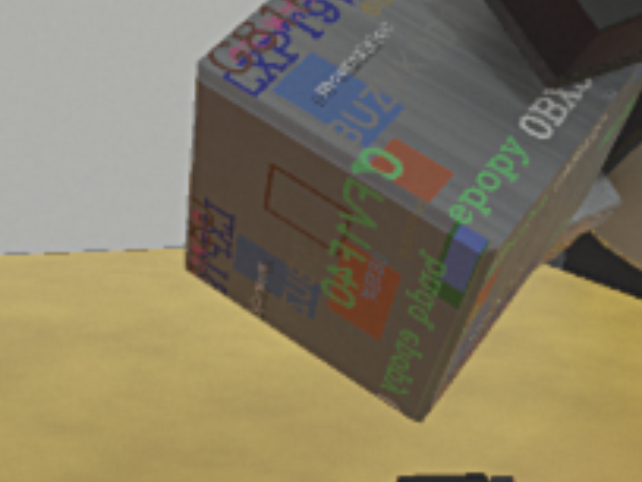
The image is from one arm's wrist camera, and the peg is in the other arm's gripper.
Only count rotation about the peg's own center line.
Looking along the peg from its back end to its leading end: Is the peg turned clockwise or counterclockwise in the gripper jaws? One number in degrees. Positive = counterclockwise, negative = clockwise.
-14.5
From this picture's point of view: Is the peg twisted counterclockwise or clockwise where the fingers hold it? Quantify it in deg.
counterclockwise, 14.5°
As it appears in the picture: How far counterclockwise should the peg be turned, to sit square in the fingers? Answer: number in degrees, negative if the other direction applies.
-14.5
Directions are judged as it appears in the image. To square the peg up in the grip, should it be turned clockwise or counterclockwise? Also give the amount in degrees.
clockwise, 14.5°
